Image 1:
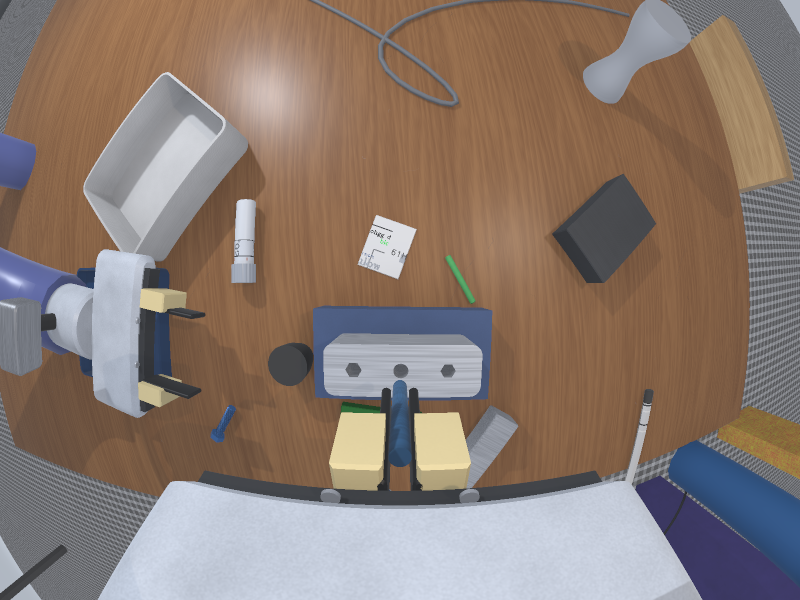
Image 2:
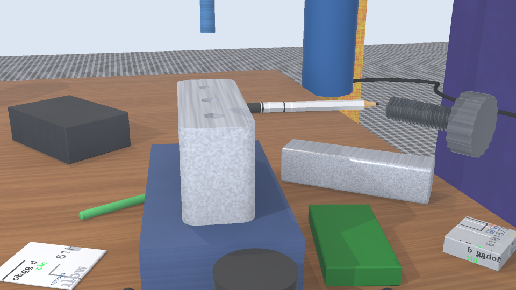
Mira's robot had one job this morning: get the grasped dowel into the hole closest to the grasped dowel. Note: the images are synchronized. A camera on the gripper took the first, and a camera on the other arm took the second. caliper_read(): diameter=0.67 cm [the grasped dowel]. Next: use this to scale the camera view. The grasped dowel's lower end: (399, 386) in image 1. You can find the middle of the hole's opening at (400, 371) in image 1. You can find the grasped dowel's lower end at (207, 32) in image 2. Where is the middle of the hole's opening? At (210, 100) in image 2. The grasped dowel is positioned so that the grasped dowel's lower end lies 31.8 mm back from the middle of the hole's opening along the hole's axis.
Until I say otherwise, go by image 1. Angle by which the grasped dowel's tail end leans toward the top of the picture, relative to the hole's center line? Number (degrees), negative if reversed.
0
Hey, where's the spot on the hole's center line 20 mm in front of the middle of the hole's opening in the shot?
(400, 380)
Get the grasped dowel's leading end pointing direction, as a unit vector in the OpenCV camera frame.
[0.00, -0.04, 1.00]
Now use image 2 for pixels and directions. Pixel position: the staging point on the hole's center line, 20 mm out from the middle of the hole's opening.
(209, 58)
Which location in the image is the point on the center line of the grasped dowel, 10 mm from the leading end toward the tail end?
(207, 9)
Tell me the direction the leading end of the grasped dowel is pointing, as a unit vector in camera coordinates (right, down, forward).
[-0.01, 0.95, 0.32]
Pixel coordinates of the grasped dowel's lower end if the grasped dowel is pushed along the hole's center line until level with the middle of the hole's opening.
(209, 100)
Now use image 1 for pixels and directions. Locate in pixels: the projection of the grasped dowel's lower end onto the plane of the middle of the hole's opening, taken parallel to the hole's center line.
(399, 370)
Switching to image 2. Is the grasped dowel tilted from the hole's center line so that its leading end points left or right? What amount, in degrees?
0°
